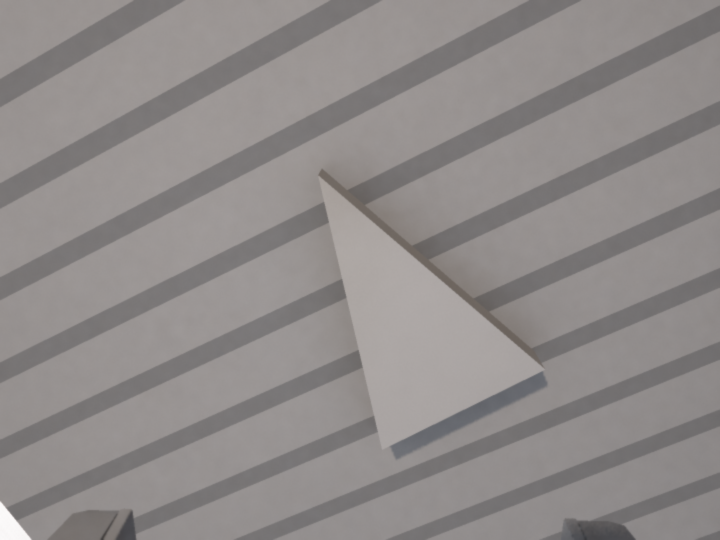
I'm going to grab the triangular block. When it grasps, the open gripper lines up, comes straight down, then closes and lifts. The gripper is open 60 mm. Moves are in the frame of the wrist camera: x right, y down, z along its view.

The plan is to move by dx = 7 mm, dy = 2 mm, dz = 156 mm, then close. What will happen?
A finger hits the triangular block on the way in.

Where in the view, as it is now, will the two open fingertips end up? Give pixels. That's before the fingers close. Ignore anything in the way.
(297, 363) and (445, 366)

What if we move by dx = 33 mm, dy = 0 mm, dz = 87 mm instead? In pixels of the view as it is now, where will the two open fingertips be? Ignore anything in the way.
(362, 395) and (570, 399)

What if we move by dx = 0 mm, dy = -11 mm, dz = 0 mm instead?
(135, 449) and (560, 457)
